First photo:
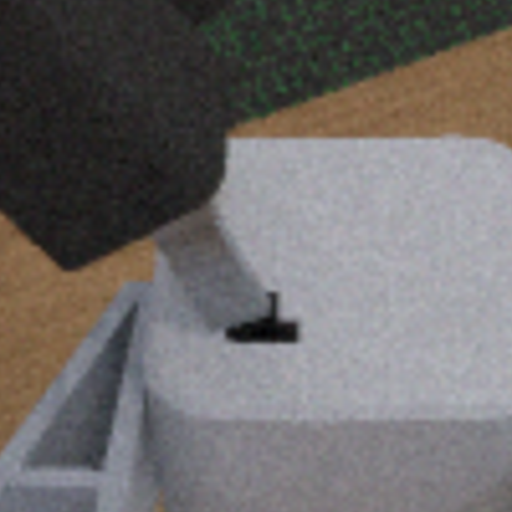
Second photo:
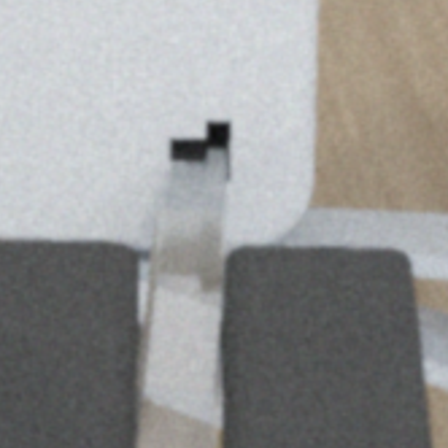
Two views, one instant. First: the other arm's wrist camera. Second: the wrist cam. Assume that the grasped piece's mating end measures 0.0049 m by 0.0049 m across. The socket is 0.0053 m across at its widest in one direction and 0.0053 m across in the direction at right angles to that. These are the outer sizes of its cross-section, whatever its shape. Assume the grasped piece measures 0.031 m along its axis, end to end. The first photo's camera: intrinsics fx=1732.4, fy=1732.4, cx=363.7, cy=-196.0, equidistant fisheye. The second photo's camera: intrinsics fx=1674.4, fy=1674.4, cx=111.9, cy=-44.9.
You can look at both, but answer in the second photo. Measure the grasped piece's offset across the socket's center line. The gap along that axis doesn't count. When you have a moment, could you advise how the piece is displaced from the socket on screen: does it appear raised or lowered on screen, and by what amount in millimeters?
Lowered, 1.5 mm
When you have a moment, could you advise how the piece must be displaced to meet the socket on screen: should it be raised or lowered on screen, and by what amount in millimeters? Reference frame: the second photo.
Raised, 1.5 mm
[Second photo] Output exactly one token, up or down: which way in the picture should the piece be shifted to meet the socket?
up
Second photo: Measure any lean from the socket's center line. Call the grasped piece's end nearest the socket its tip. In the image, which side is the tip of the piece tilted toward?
Right
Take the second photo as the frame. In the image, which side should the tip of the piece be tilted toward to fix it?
Left
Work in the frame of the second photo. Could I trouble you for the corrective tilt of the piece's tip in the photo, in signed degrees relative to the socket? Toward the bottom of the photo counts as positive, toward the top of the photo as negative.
+21.8°
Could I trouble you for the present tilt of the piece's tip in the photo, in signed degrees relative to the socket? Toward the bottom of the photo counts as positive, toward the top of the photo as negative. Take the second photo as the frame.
-21.8°
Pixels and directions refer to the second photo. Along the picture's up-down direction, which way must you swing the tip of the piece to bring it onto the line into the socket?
Downward
